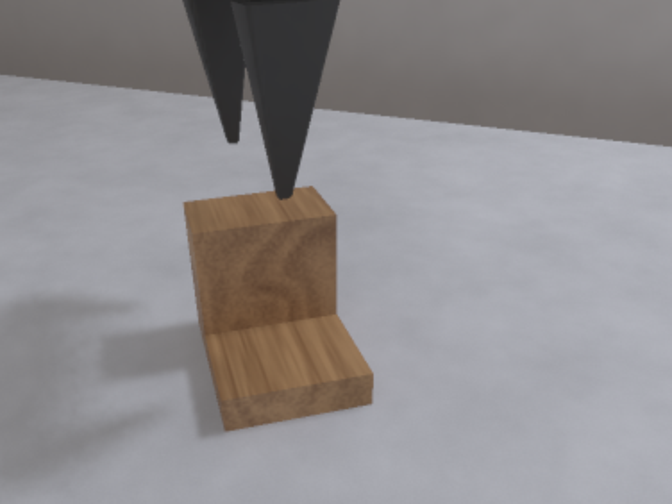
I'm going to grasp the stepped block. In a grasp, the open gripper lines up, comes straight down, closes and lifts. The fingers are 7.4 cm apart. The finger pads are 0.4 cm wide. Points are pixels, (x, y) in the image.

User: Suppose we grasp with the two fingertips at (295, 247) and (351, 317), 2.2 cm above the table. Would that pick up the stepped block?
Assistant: Yes
